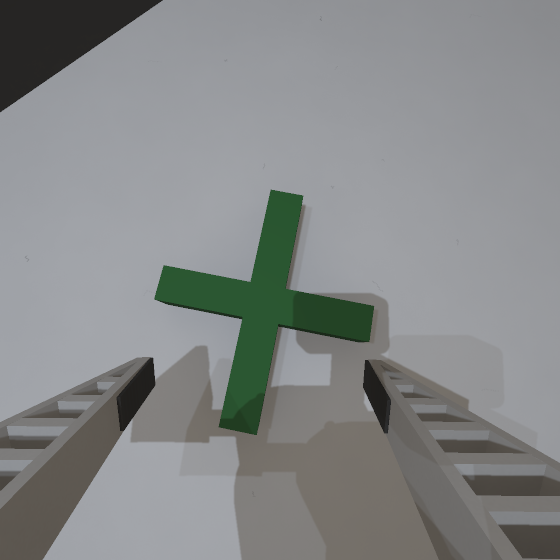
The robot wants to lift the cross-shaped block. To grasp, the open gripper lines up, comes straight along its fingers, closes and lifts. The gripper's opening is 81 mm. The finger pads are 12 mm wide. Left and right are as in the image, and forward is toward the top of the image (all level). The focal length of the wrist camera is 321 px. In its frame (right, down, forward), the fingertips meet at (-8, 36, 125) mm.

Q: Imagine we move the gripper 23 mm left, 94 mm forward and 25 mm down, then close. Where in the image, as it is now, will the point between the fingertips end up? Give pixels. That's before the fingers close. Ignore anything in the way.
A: (220, 182)

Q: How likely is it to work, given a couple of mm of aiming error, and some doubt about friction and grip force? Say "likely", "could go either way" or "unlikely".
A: unlikely

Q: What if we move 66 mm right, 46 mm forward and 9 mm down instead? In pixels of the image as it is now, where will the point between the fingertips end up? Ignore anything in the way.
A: (409, 262)

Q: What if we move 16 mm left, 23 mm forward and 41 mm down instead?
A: (234, 321)

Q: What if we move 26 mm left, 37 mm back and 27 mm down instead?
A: (202, 455)

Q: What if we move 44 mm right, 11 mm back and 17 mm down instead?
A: (362, 396)

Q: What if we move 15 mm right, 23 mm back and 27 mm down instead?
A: (294, 421)

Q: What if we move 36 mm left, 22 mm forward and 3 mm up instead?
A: (166, 314)

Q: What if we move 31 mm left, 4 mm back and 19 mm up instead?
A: (161, 390)

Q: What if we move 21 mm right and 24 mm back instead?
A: (315, 440)
